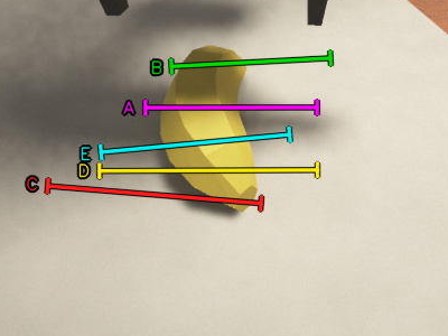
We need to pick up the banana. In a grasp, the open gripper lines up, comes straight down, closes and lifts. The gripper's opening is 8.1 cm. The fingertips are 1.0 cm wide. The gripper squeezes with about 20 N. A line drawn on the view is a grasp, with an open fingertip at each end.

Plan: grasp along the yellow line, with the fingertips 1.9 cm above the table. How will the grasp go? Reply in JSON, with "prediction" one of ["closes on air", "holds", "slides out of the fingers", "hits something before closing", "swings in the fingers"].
{"prediction": "slides out of the fingers"}
